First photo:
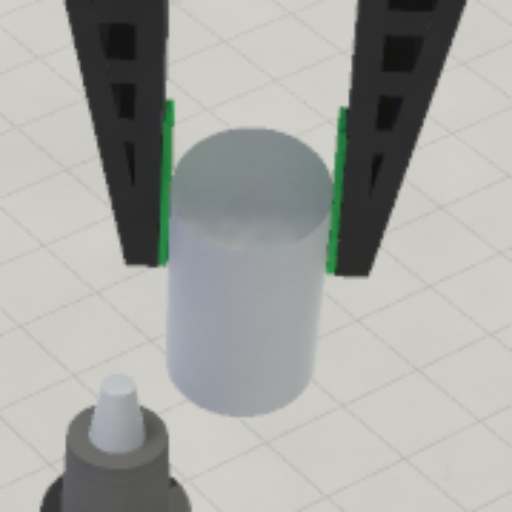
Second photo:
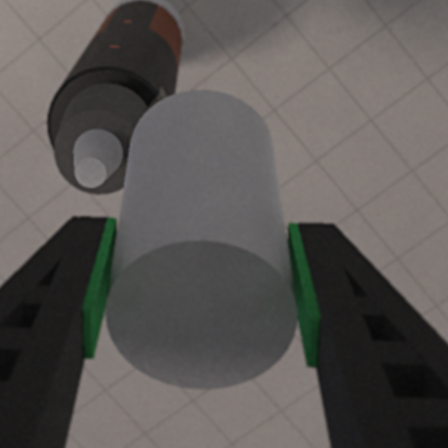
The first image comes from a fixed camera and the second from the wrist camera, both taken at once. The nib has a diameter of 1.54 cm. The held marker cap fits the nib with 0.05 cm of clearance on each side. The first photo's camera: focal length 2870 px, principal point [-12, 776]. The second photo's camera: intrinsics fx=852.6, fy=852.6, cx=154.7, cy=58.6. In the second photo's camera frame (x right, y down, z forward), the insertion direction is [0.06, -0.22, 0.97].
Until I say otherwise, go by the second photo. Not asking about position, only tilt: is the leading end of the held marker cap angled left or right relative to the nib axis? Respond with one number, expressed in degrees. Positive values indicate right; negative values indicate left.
-3
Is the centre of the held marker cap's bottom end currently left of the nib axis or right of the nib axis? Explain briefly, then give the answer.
Leading end at [201, 152], nib at [90, 172]
Gap along the axis ≈ 2.2 mm
Pushed straight on, it lands at [201, 147]
Its miss has a component of 103.6 px right
Scale that way ≈ 6.93 px/mm
Offset = 103.6 / 6.93 = 14.9 mm
=> Right
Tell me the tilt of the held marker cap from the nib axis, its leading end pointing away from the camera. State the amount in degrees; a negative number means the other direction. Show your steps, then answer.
If it were straight, the held marker cap would be seen about 19° from end-on
It's seen about 31° from end-on
Its back end leans 31 - 19 = 12° away from the camera, so its leading end points towards the camera
=> -12
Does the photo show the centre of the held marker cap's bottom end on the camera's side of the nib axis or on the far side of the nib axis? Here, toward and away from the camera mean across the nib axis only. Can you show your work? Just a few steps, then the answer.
The second photo: leading end at [201, 152], nib at [90, 172]
The first photo: leading end at [240, 357], nib at [118, 384]
Let g be the gap along the axis, d the offset away from the second photo's camera, and s the offset to the right in the second photo
s ≈ 14.9 mm
In the second photo it looks -8.1 mm out along the axis: 0.37 g + 0.92 d - 0.15 s = -8.1
In the first photo it looks 3.8 mm out along the axis: 0.77 g - 0.62 d - 0.17 s = 3.8
Solving: g = 2.3 mm, d = -7.3 mm
=> Camera's side
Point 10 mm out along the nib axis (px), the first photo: [119, 325]
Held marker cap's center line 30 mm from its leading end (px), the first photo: [250, 206]
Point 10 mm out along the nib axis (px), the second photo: [80, 199]
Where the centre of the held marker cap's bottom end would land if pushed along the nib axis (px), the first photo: [239, 370]
